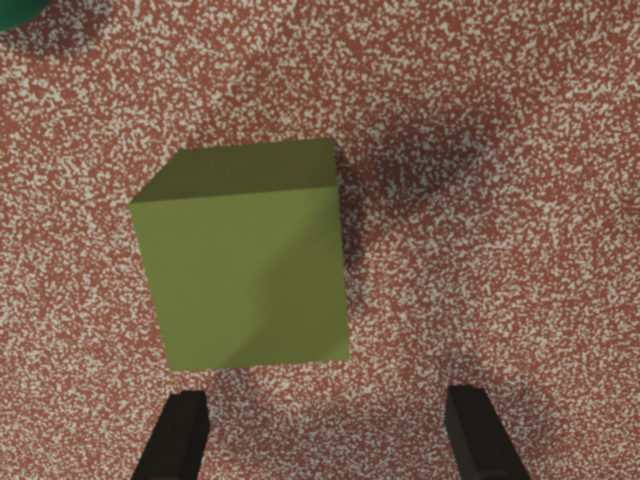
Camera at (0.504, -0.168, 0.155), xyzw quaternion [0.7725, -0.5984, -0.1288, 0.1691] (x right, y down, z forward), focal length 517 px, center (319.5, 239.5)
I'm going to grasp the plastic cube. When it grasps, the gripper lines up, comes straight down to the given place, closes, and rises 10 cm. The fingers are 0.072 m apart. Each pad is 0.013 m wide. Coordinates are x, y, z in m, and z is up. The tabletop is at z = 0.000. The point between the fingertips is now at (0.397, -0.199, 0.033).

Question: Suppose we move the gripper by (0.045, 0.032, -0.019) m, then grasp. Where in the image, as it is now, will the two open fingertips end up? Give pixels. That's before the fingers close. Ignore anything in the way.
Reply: (139, 228) and (382, 222)

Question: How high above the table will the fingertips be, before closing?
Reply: 0.014 m

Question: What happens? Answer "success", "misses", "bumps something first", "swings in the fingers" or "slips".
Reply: success

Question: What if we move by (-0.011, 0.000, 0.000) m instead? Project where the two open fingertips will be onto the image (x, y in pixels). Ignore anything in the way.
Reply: (202, 435) and (432, 431)
